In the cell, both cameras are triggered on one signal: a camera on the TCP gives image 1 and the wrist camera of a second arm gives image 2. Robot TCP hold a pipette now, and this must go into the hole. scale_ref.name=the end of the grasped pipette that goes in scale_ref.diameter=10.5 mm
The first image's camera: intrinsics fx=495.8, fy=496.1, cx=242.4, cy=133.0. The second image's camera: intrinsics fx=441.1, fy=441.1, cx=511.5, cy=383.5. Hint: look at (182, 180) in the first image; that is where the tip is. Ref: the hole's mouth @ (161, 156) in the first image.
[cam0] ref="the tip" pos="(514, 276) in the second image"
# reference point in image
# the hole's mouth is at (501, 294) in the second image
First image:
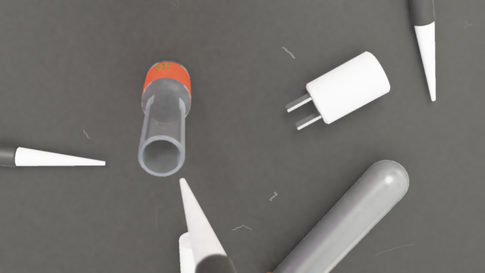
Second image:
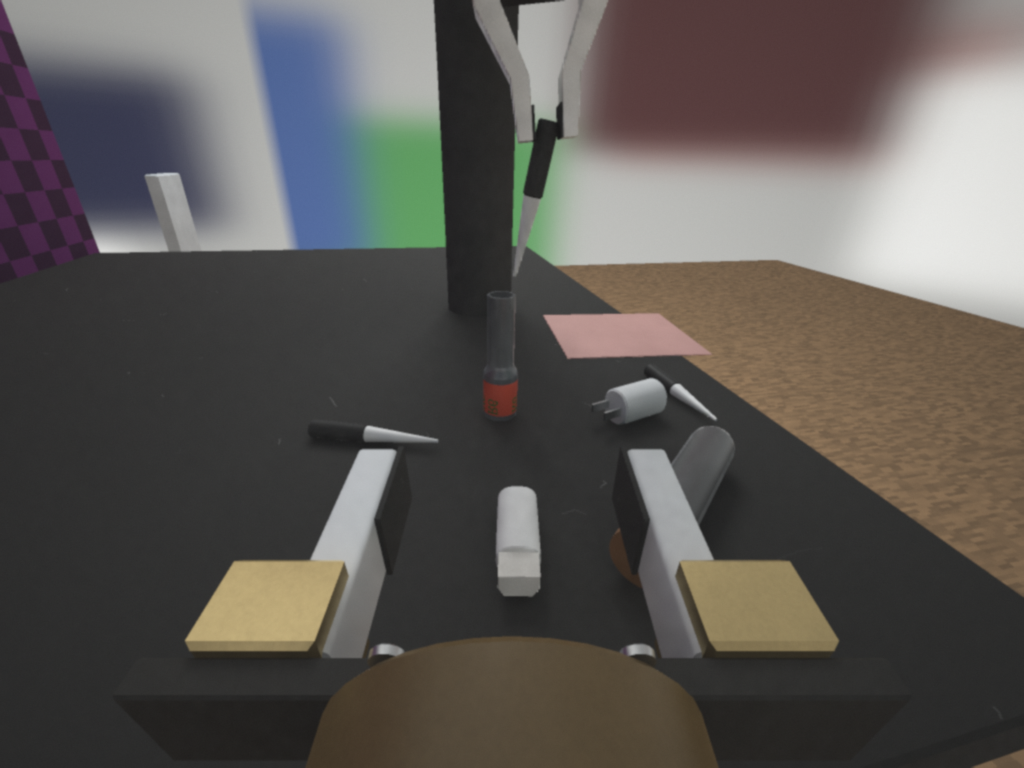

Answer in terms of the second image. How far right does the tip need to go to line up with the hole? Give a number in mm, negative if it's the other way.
-8

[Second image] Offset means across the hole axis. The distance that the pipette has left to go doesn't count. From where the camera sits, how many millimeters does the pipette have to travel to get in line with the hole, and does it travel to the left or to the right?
8 mm, to the left

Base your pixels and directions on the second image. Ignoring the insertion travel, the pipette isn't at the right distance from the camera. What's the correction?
Move it farther from the camera.

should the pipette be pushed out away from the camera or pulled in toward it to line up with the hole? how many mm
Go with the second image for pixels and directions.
pushed out away from the camera, 4 mm

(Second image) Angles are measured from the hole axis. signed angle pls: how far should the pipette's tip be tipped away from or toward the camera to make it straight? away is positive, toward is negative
-3°

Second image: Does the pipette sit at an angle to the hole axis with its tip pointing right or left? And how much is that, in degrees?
left, 11°

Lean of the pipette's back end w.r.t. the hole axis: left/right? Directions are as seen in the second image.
right
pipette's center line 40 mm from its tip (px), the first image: (206, 250)
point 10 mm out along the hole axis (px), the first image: (160, 169)
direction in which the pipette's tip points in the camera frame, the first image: [-0.29, -0.46, 0.84]
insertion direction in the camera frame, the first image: [-0.11, -0.43, 0.90]
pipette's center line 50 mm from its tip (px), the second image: (533, 191)
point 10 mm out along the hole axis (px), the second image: (501, 279)
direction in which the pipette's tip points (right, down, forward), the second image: [-0.21, 0.85, 0.49]
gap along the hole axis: 13 mm
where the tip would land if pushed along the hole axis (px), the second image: (514, 296)
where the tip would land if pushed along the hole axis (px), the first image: (182, 163)

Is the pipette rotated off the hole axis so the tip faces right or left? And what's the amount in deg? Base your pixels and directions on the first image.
left, 11°
